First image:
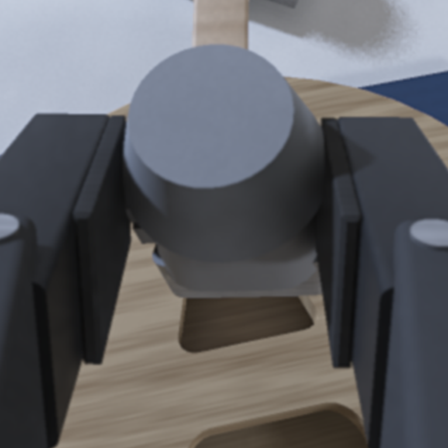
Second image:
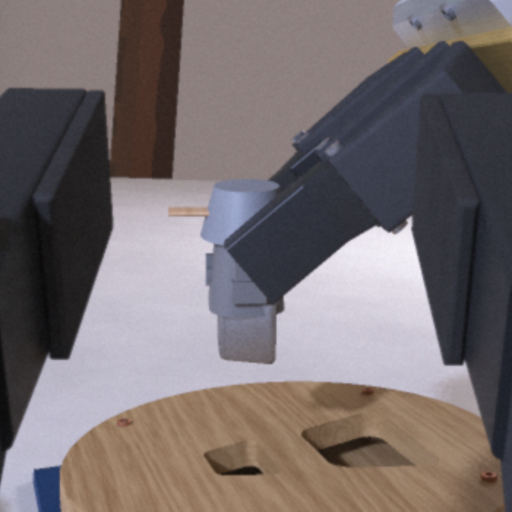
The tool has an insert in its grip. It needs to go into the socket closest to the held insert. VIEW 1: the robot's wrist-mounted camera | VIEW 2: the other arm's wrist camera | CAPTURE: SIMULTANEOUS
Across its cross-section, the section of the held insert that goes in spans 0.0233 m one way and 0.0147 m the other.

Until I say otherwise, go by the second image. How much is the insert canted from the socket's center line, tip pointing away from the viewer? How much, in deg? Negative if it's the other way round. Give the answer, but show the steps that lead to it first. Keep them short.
If it were straight, the insert would be seen about 75° from end-on
It's seen about 69° from end-on
Its rear end leans 75 - 69 = 6° toward the viewer, so its tip points away from the viewer
Answer: 6
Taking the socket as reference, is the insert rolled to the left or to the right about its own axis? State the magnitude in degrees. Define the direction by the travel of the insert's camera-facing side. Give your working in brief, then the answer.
Across its tip, its midline runs from (219, 349) to (271, 348)
Matched to the socket, that would run from (220, 351) to (269, 346)
So it's rolled about 13° to the left
Answer: left, 13 degrees
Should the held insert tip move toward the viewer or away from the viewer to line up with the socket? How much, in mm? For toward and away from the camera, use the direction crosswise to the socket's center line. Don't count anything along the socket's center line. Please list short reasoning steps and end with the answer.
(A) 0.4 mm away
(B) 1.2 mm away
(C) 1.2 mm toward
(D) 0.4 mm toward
The second image: tip at (245, 348), socket at (239, 459)
The first image: tip at (249, 251), socket at (241, 296)
Let g be the gap along the axis, d the offset away from the second image's camera, and s the offset to the right in the second image
s ≈ 2.2 mm
In the second image it looks 27.8 mm out along the axis: 0.93 g + 0.36 d = 27.8
In the first image it looks 1.1 mm across the axis (right is positive): 1.0 d - 0.05 s = 1.1
Solving: g = 29.4 mm, d = 1.2 mm
Answer: C
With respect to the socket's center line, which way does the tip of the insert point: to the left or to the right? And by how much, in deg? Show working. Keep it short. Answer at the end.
Tip at (245, 348)
30 mm back along its center line: (246, 240)
If it were straight, that would be at (242, 237)
The difference has a component of 3.1 px to the right
At about 3.72 px/mm, that's 3.1 / 3.72 = 0.8 mm
Its rear end leans asin(0.8 / 30) = 2° that way, so its tip points to the left
Answer: left, 2 degrees
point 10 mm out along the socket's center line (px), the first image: (241, 278)
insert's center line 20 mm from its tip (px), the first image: (235, 201)
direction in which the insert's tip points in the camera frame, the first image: [0.12, 0.47, 0.88]
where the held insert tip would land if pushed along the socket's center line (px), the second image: (247, 457)
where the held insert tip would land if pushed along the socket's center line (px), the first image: (247, 308)
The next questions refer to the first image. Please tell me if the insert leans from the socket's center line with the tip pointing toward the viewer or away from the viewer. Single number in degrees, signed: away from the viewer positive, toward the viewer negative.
1
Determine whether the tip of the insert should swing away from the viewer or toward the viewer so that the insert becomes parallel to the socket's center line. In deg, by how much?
toward, 1 degree
